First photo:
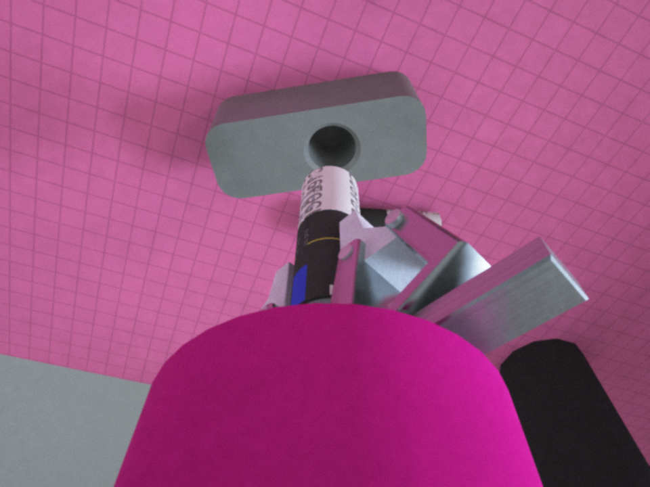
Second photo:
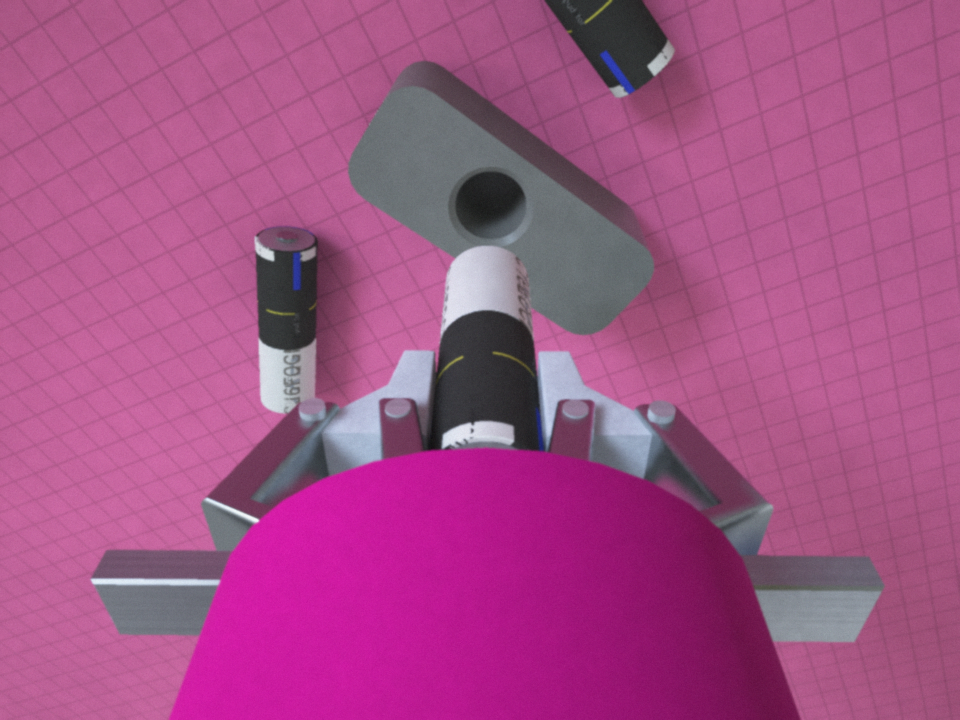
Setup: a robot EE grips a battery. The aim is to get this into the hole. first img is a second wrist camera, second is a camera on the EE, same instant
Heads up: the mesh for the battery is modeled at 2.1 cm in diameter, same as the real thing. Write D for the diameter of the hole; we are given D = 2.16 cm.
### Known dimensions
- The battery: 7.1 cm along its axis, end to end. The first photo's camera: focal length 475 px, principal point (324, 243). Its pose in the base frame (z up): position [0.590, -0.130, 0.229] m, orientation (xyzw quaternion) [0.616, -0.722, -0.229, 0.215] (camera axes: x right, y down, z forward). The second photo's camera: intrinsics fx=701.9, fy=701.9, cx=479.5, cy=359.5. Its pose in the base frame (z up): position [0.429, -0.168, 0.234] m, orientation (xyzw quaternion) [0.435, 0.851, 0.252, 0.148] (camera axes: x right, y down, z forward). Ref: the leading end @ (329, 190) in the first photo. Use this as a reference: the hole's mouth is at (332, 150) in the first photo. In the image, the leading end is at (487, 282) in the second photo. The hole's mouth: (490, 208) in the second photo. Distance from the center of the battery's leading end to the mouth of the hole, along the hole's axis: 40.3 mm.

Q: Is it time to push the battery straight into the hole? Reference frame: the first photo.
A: Not yet. Tilt the battery's rear end 2° right, pivoting on its leading end. Shift the battery 2.3 mm right and 2.9 mm to the far side. Then slide it straight in.
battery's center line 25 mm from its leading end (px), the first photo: (329, 227)
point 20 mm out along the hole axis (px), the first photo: (334, 171)
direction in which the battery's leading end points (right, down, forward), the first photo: [0.01, -0.59, 0.81]
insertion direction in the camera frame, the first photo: [-0.03, -0.60, 0.80]
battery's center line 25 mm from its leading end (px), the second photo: (487, 337)
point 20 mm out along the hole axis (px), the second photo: (489, 236)
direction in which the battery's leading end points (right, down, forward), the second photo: [0.01, -0.59, 0.81]
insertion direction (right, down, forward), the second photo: [0.03, -0.56, 0.83]
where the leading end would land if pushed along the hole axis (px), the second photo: (490, 220)
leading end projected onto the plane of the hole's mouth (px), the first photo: (326, 144)

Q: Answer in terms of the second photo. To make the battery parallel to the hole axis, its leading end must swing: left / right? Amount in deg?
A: 1° right

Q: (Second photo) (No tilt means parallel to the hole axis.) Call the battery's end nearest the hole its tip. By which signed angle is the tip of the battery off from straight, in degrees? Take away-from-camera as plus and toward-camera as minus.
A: -2°
